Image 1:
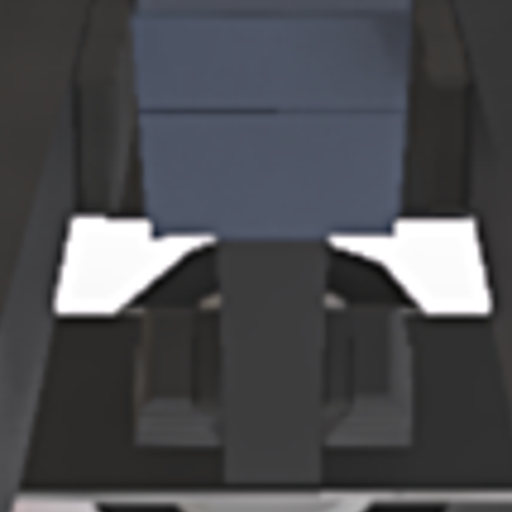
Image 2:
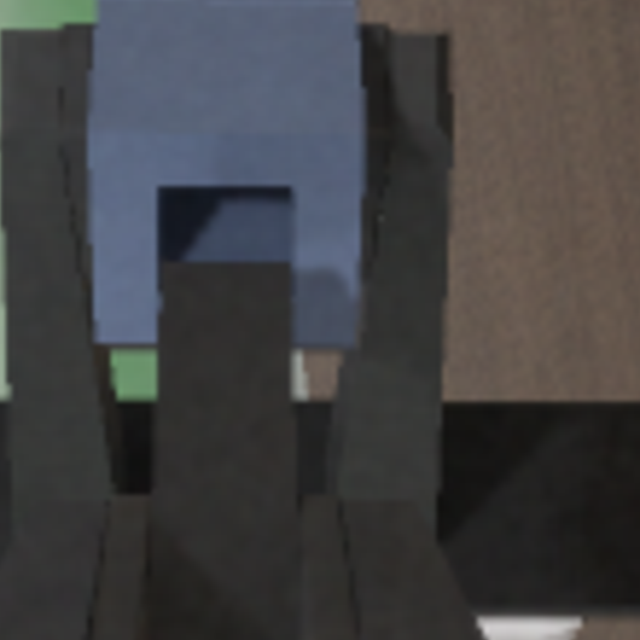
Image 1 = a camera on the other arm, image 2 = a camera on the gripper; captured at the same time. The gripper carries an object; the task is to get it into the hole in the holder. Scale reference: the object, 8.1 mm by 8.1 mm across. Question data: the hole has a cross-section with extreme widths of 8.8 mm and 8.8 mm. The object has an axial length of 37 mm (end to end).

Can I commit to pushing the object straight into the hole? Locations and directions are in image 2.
Yes. It's lined up and straight, so slide it straight in.
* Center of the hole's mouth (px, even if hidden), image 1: (272, 140)
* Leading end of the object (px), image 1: (272, 196)
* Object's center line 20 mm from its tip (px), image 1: (272, 337)
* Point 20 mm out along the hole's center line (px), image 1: (272, 290)
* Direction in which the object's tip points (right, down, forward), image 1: [0.00, -0.68, -0.73]
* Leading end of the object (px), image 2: (225, 311)
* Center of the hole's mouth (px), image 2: (225, 242)
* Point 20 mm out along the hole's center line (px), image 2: (225, 452)
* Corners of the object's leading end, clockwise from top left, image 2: (160, 260), (291, 261), (288, 360), (161, 359)
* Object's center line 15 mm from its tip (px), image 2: (225, 475)
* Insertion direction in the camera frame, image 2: [-0.02, -0.66, 0.75]
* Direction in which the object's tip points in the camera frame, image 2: [-0.02, -0.66, 0.75]
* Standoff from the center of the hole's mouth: 7.0 mm
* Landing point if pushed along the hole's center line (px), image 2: (225, 242)
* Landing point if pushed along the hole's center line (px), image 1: (272, 140)
